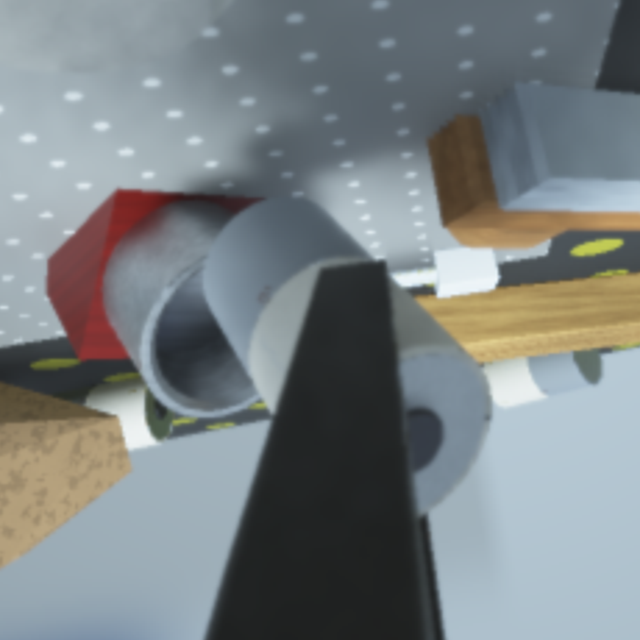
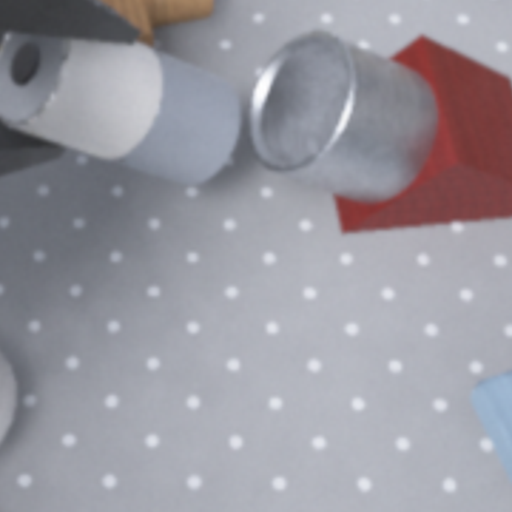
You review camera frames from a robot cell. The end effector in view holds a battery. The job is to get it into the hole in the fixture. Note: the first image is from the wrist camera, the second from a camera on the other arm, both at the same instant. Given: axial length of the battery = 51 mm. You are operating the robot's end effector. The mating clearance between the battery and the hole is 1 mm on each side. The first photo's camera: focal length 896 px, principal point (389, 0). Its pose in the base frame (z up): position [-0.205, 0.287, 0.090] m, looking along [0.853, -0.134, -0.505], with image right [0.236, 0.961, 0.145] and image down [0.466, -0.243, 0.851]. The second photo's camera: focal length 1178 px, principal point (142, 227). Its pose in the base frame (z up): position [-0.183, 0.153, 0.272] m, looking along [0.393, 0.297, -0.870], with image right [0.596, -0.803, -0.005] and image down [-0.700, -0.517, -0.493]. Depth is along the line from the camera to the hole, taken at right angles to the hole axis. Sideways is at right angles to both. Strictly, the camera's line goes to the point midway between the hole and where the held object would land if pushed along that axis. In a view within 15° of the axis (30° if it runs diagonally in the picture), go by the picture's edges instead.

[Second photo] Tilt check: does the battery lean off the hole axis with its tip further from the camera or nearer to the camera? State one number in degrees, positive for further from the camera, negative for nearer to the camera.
5
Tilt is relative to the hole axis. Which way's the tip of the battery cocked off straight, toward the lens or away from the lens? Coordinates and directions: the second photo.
Away
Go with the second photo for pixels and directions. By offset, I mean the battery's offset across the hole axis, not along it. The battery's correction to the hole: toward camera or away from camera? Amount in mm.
Toward camera, 12 mm.
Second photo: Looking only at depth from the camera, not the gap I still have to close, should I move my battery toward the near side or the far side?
Toward the near side.
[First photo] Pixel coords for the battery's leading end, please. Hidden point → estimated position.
(274, 264)
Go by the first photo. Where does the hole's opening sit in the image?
(229, 332)
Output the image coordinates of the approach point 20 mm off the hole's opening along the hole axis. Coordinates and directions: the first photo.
(273, 384)
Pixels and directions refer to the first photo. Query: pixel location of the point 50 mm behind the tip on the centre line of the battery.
(409, 438)
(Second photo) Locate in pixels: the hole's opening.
(297, 101)
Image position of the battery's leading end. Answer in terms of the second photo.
(200, 130)
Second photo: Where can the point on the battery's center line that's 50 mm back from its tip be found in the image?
(27, 65)
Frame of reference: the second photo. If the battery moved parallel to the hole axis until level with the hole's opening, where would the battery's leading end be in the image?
(244, 146)
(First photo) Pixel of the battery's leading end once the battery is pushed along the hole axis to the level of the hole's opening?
(244, 237)
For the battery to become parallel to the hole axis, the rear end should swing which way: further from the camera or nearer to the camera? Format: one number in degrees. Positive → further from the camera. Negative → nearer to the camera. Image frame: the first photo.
0
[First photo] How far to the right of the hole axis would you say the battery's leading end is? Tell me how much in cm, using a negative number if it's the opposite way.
1.4
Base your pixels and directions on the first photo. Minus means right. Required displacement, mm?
14 mm
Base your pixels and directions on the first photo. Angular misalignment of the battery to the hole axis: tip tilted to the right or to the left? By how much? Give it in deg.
Right, 5°
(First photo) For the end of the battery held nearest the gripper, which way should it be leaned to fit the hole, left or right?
right
